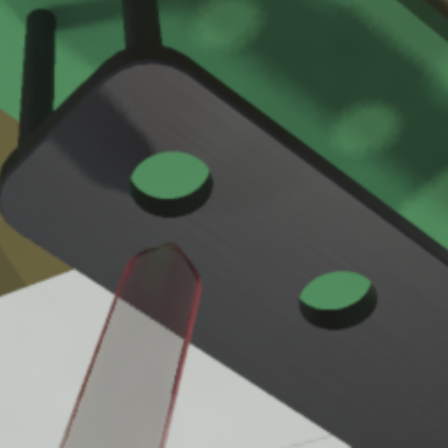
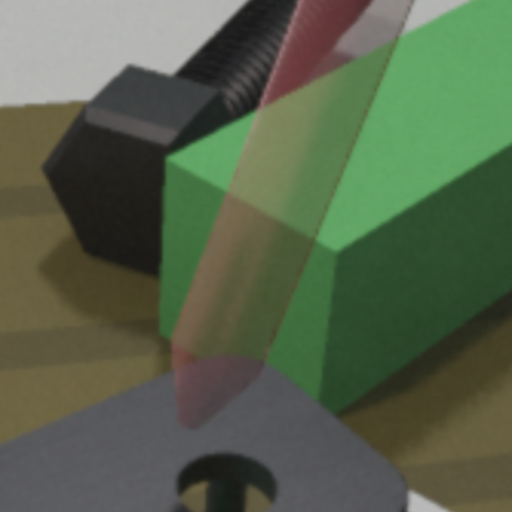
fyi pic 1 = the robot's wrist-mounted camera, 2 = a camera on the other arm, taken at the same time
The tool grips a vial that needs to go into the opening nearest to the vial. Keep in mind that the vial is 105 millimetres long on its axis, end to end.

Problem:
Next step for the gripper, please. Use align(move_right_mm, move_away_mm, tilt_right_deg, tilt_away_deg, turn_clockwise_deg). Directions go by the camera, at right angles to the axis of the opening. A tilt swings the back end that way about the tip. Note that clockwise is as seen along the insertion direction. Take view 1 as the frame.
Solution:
align(0.9, -4.4, 11, 15, 0)
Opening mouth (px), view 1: (171, 185)
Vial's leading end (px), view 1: (171, 250)
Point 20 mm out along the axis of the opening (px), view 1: (183, 294)
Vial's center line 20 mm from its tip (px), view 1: (146, 334)
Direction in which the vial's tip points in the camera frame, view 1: [0.22, -0.24, 0.95]
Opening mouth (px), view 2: (226, 486)
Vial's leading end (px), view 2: (189, 423)
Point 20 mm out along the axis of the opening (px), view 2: (238, 337)
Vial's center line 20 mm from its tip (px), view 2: (254, 258)
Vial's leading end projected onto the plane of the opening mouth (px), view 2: (186, 476)
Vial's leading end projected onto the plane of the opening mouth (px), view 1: (167, 212)
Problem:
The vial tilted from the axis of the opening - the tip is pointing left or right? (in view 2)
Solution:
Left
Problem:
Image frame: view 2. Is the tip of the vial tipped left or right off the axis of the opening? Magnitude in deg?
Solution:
15.7° left
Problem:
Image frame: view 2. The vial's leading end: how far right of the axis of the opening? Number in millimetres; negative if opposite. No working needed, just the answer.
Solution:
-4.4
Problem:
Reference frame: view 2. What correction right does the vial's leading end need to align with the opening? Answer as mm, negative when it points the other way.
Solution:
+4.4
